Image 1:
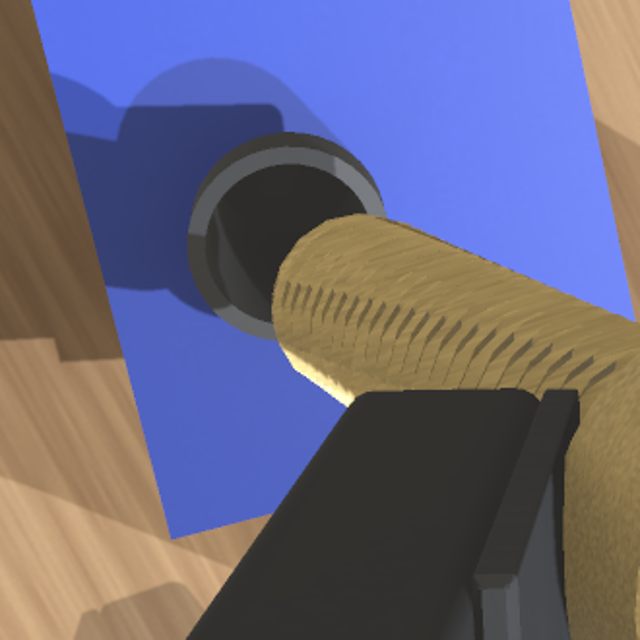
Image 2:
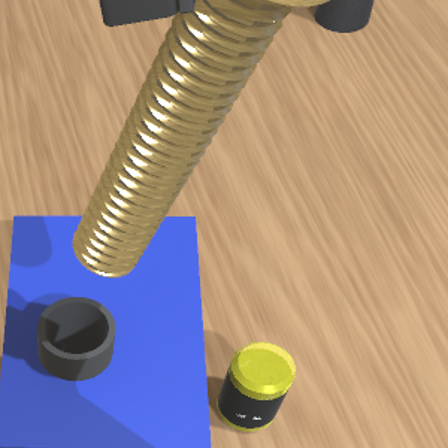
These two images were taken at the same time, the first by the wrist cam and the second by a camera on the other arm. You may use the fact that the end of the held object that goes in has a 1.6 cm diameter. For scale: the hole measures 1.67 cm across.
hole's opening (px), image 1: [290, 244]
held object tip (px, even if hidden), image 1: [356, 299]
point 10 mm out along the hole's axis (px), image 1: [291, 266]
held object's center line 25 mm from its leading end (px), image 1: [464, 360]
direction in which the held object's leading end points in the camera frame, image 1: [-0.50, -0.10, 0.86]
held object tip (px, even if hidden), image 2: [104, 250]
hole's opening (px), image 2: [76, 327]
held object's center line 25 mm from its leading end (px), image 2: [149, 166]
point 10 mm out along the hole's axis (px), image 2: [77, 302]
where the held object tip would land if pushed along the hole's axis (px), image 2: [97, 328]
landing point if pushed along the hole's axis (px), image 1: [344, 235]
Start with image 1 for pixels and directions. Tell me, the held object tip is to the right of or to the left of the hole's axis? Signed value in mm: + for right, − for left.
5
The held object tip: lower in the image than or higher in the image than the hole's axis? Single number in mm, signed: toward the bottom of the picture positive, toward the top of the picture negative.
-1
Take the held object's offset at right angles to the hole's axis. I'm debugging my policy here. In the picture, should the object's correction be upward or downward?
Downward
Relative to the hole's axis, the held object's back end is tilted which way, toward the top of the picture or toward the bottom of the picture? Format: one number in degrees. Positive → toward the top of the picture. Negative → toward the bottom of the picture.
1.3
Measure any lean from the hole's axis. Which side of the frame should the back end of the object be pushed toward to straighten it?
Left
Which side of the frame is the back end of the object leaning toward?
Right
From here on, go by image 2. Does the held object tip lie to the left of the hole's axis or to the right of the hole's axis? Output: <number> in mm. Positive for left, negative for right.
-5
